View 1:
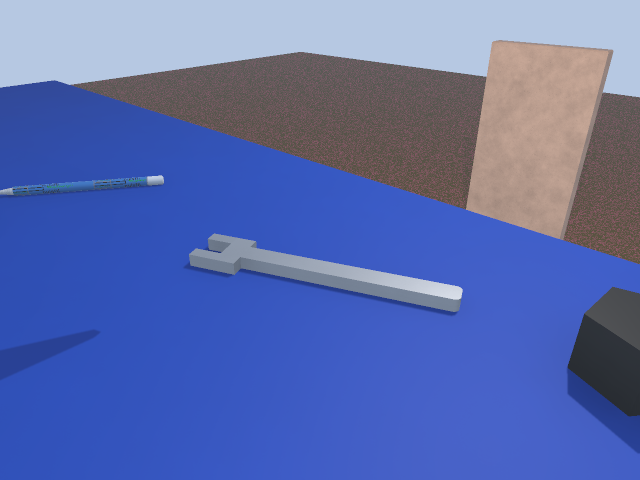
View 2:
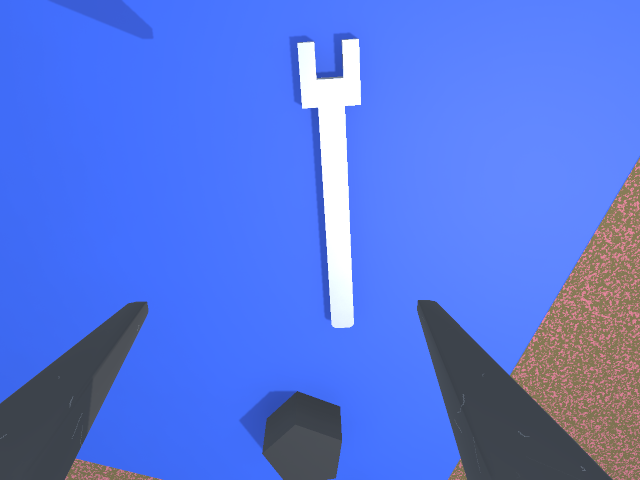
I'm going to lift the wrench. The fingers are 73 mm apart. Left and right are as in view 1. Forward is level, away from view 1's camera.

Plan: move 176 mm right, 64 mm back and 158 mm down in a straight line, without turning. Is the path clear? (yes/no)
yes
